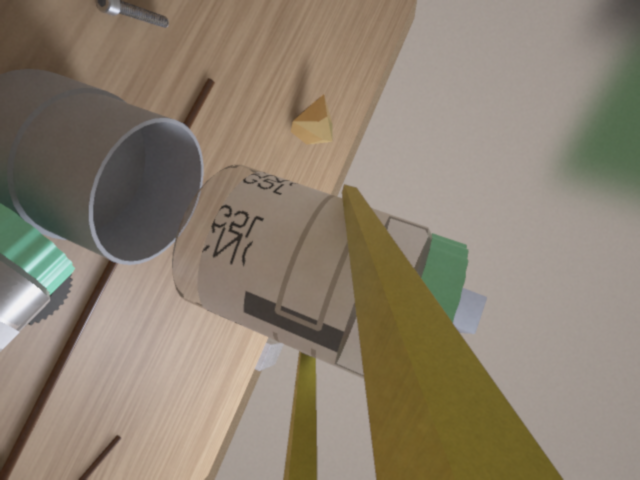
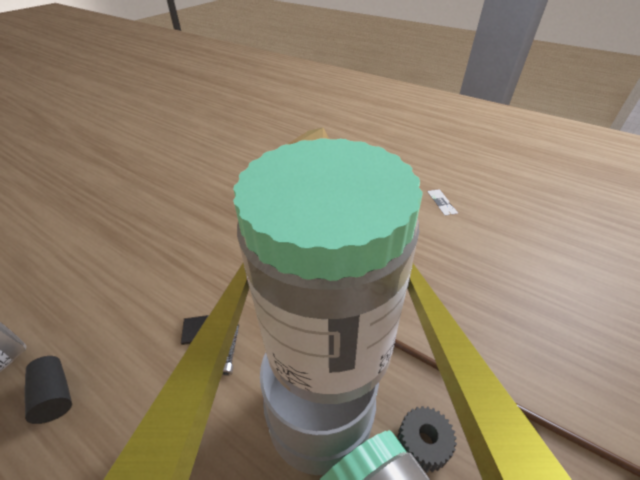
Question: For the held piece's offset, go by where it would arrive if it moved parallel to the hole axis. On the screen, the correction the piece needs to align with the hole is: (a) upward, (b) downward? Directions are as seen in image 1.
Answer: (a) upward
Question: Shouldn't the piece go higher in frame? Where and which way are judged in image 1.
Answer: Yes
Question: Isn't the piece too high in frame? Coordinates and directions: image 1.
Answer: No
